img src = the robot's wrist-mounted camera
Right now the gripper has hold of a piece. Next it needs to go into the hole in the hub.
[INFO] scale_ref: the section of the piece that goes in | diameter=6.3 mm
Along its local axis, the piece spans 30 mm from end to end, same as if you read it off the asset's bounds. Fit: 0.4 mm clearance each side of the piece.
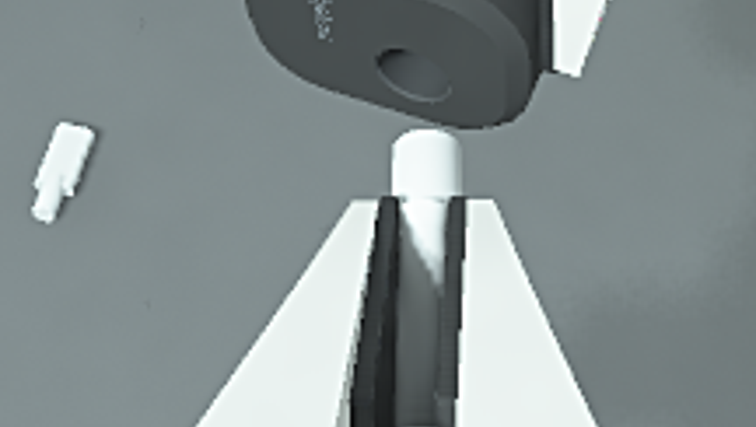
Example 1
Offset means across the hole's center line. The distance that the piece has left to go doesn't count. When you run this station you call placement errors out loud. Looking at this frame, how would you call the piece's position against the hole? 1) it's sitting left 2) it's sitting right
2

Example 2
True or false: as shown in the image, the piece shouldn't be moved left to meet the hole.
False

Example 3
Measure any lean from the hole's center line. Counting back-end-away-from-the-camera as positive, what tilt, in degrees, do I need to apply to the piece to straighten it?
6 degrees

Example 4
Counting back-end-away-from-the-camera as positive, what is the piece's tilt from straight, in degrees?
-6 degrees

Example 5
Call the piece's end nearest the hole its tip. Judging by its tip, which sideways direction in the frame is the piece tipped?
Left
